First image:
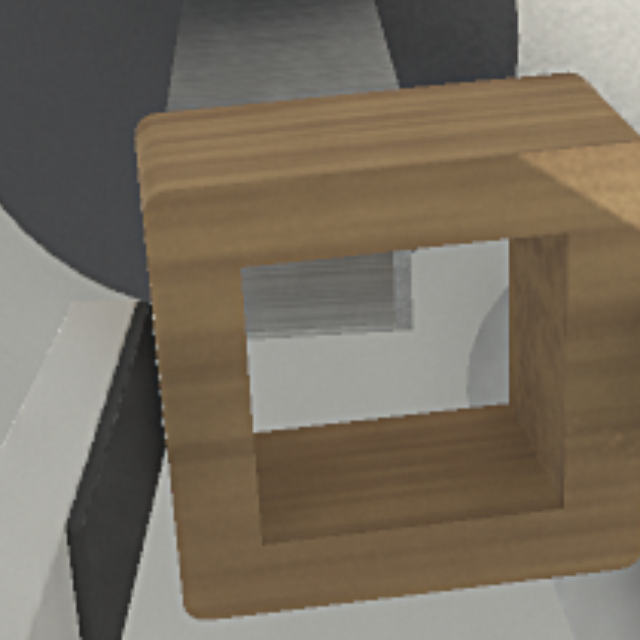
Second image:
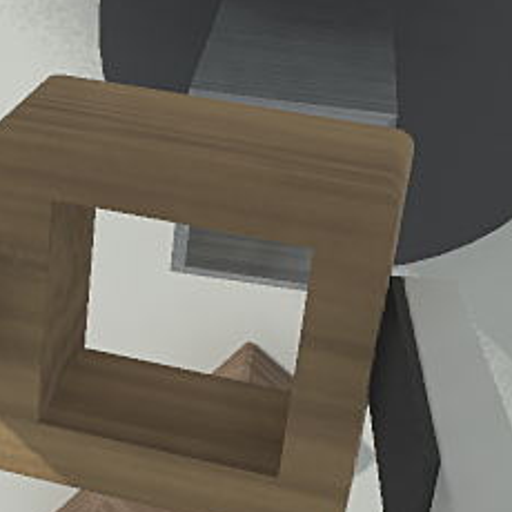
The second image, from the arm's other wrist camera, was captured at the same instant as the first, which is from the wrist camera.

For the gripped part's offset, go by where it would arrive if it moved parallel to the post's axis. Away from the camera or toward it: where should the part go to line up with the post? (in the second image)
Toward it
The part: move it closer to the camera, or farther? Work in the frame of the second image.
Closer
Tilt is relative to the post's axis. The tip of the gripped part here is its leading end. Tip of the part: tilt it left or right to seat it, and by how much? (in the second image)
Left by 6°
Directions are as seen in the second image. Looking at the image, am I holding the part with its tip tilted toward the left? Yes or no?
No
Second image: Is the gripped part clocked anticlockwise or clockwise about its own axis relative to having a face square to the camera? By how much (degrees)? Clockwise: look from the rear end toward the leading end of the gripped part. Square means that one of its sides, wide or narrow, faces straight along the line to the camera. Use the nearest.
Anticlockwise, 19°
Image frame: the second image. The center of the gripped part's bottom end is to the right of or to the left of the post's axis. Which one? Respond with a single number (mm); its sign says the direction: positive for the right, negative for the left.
-7
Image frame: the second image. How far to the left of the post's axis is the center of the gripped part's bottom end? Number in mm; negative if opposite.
7
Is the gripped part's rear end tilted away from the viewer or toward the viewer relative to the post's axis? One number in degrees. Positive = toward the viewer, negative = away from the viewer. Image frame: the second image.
0
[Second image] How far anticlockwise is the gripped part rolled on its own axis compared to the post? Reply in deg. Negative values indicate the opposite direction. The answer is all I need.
0
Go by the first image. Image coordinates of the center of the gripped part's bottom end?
(371, 297)
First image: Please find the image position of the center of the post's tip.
(292, 240)
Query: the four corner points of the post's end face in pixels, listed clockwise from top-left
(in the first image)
(183, 153), (389, 140), (395, 323), (200, 335)
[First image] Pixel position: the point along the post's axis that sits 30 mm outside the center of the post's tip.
(301, 385)
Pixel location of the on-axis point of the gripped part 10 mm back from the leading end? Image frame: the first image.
(392, 349)
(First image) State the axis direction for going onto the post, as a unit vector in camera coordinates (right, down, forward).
[0.00, -0.38, 0.92]
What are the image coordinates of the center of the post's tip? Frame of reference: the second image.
(277, 202)
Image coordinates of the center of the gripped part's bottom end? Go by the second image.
(204, 270)
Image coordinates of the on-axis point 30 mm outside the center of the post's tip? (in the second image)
(259, 315)
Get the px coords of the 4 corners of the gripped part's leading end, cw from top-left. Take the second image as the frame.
(43, 70), (417, 131), (357, 461), (24, 386)
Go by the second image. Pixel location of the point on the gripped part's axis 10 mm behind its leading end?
(183, 308)
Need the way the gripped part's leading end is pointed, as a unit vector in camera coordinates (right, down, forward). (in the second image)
[0.30, -0.38, 0.88]
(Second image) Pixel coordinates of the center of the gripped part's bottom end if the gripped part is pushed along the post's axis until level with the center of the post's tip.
(219, 208)
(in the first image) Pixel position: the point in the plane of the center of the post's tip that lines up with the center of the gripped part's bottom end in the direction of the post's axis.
(358, 220)
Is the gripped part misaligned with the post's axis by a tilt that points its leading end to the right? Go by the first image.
No
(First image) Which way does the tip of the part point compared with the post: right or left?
Left
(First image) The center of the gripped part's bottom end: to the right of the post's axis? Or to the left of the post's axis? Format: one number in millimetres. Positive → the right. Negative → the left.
7
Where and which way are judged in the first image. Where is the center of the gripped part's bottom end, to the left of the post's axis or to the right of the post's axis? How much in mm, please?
Right, 7 mm
